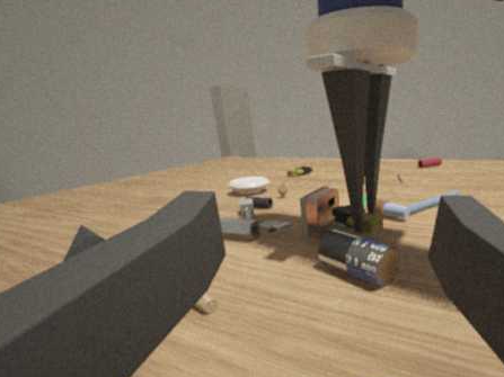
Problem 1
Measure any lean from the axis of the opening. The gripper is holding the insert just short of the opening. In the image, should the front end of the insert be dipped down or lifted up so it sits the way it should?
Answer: down
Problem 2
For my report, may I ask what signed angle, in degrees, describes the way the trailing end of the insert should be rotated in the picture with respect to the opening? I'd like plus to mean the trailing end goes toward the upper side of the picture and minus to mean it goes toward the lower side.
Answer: +11°
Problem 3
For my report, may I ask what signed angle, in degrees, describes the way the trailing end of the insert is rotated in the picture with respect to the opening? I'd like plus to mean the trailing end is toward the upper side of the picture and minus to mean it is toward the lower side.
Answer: -11°
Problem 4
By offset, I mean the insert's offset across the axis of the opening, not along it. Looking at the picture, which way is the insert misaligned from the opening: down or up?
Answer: Down
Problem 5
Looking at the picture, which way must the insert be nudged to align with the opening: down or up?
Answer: Up
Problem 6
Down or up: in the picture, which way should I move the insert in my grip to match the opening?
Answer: up
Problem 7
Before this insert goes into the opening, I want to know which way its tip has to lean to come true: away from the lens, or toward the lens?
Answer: Toward the lens
